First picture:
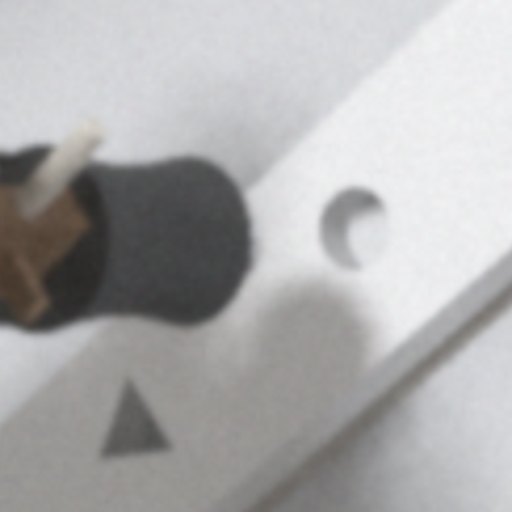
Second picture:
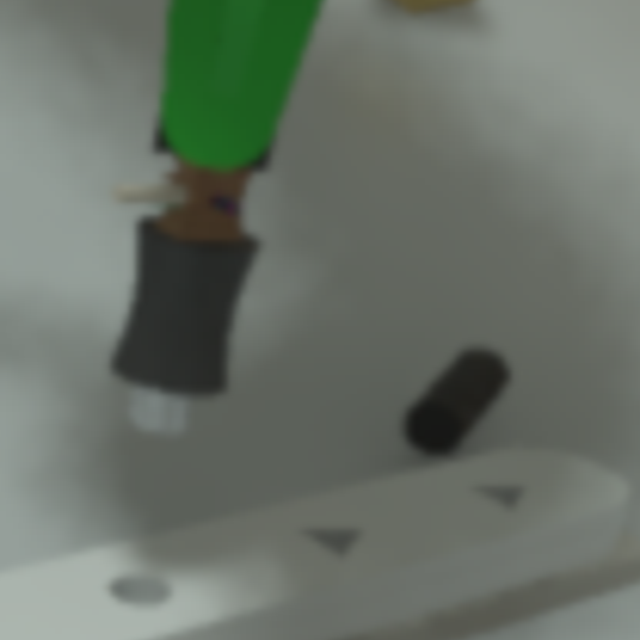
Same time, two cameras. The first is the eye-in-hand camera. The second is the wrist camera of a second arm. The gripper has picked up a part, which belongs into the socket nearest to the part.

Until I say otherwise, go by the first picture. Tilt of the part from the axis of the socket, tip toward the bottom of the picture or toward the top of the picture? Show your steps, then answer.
Tip at [231, 242]
20 mm back along its center line: [82, 240]
If it were straight, that would be at [101, 230]
The difference has a component of 11.9 px toward the bottom of the picture
At about 11.81 px/mm, that's 11.9 / 11.81 = 1.0 mm
Its rear end leans asin(1.0 / 20) = 3° that way, so its tip points toward the top of the picture
So: up

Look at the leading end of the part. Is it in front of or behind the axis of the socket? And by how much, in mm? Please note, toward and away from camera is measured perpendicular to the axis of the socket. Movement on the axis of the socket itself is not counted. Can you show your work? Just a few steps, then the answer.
The first picture: tip at [231, 242], socket at [354, 228]
The second picture: tip at [158, 422], socket at [140, 590]
Let g be the gap along the axis, d the offset away from the first picture's camera, and s the offset downward in the first picture
s ≈ 2.6 mm
In the first picture it looks 11.5 mm out along the axis: 0.49 g + 0.87 d - 0.01 s = 11.5
In the second picture it looks 22.4 mm out along the axis: 0.88 g - 0.05 d + 0.48 s = 22.4
Solving: g = 24.0 mm, d = -0.3 mm
So: 0.3 mm in front

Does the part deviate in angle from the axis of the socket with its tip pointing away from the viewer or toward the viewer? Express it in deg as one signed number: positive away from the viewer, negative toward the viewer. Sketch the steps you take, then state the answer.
Tip at [231, 242]
20 mm back along its center line: [82, 240]
If it were straight, that would be at [101, 230]
The difference has a component of 18.8 px away from the viewer
At about 9.57 px/mm, that's 18.8 / 9.57 = 2.0 mm
Its rear end leans asin(2.0 / 20) = 6° that way, so its tip points toward the viewer
So: -6
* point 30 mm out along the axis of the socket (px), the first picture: [195, 210]
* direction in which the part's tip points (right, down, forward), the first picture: [0.50, -0.01, 0.87]
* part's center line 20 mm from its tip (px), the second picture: [190, 274]
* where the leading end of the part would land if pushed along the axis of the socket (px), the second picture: [140, 581]
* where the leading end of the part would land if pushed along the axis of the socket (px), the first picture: [354, 253]
